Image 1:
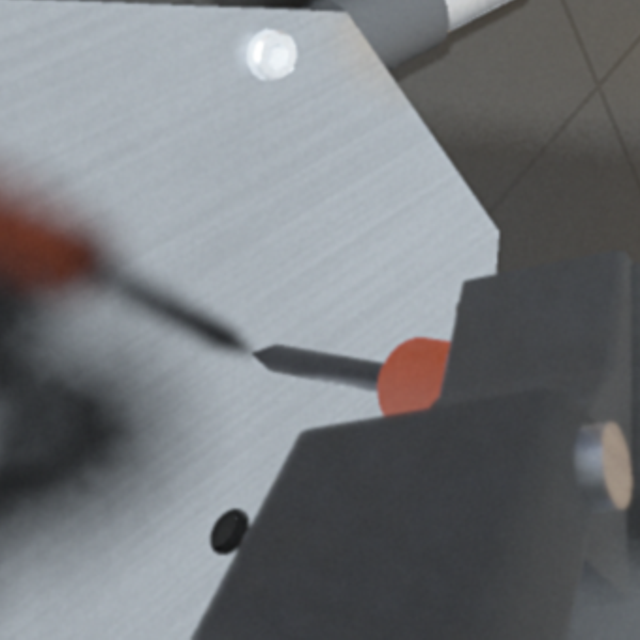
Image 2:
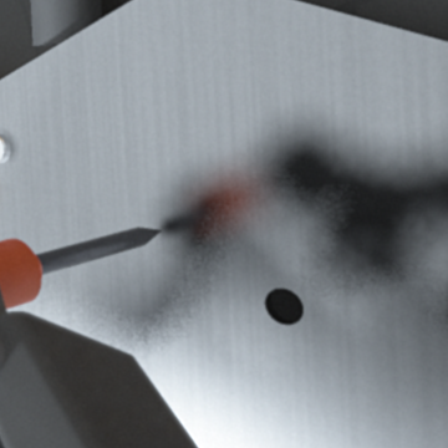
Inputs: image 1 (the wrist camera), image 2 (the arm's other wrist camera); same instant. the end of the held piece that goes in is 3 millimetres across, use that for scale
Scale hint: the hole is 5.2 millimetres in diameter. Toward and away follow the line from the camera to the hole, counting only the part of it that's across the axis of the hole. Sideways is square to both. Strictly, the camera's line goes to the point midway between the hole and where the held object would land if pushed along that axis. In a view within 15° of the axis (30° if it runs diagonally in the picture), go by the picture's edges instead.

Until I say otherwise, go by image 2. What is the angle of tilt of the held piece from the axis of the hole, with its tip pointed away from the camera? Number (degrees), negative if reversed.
-11
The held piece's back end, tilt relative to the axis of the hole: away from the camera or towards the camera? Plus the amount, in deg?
away, 11°
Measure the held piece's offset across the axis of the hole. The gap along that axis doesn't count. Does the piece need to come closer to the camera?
Yes.
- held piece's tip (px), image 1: [253, 353]
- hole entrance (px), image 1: [230, 531]
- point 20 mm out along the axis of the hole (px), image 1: [352, 596]
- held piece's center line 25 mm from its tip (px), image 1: [393, 380]
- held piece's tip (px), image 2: [159, 231]
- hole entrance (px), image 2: [283, 306]
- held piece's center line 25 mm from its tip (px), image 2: [38, 265]
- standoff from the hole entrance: 0.2 mm
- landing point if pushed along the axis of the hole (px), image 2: [160, 230]
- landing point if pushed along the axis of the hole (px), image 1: [252, 353]
